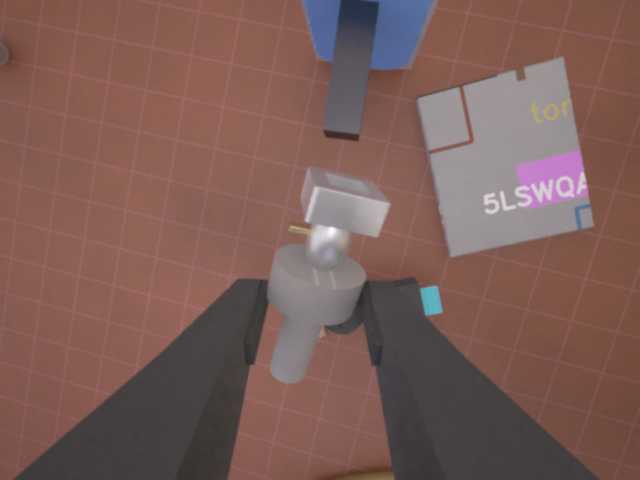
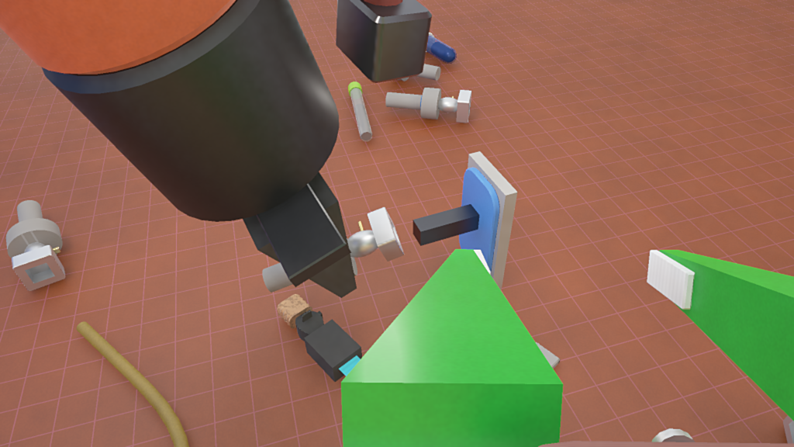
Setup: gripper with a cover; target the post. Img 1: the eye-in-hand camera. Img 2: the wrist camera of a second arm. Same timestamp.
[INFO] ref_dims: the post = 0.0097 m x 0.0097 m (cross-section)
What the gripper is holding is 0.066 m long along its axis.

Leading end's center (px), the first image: (347, 183)
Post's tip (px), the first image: (341, 135)
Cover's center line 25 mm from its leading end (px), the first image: (320, 266)
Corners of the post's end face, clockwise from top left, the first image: (322, 129), (359, 134), (358, 141), (325, 137)
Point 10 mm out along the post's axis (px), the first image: (336, 172)
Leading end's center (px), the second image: (394, 231)
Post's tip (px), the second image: (416, 232)
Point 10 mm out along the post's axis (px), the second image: (398, 238)
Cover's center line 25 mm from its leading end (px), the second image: (346, 250)
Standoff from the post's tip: 1.32 cm
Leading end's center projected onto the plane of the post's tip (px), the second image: (420, 224)
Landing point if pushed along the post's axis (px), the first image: (355, 130)

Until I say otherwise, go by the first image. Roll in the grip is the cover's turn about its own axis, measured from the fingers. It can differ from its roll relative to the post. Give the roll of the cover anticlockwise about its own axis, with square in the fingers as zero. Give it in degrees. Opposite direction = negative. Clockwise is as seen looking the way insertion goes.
-5.9

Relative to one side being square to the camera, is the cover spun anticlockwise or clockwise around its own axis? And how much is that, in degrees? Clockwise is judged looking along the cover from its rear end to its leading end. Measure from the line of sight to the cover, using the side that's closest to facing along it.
15.2 degrees clockwise

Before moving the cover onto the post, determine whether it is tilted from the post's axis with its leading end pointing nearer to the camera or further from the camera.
Nearer

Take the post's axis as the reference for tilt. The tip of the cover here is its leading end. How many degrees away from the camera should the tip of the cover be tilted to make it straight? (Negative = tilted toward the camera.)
18.1°

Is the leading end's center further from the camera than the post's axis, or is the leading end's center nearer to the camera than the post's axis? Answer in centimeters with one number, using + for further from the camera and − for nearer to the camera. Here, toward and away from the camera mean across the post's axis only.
-0.90

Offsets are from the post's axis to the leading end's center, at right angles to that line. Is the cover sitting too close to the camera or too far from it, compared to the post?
Too close

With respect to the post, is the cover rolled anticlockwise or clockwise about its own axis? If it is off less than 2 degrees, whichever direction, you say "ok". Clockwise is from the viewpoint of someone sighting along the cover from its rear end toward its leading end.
Clockwise
